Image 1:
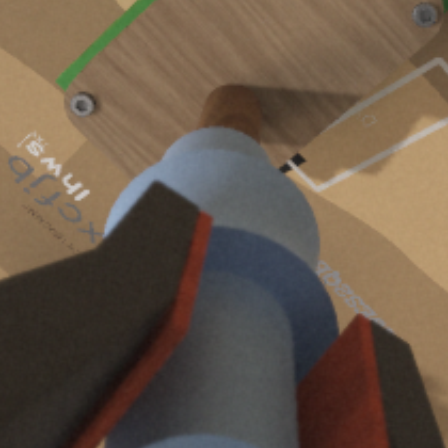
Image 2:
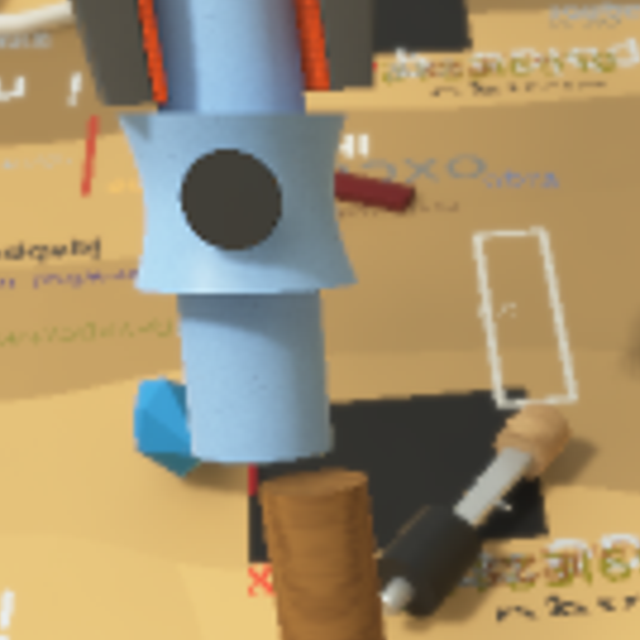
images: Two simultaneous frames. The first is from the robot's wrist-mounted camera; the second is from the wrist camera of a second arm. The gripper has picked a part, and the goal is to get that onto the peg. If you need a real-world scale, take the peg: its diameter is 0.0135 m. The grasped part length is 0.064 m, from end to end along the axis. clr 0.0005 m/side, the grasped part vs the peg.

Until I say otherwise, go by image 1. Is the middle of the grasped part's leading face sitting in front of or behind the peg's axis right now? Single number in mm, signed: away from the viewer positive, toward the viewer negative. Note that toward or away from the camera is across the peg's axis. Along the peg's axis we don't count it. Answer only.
-10.1
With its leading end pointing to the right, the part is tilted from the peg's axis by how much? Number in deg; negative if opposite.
-3
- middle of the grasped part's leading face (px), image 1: (216, 181)
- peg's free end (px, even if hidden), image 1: (210, 233)
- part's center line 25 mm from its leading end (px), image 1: (211, 265)
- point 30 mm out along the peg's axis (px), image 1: (189, 346)
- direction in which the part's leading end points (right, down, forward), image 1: [-0.08, -0.27, 0.96]
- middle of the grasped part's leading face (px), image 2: (263, 451)
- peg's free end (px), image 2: (313, 482)
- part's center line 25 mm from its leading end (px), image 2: (245, 252)
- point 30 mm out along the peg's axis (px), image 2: (281, 238)
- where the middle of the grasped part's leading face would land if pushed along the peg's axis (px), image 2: (266, 472)
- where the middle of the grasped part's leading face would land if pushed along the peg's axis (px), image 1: (217, 174)
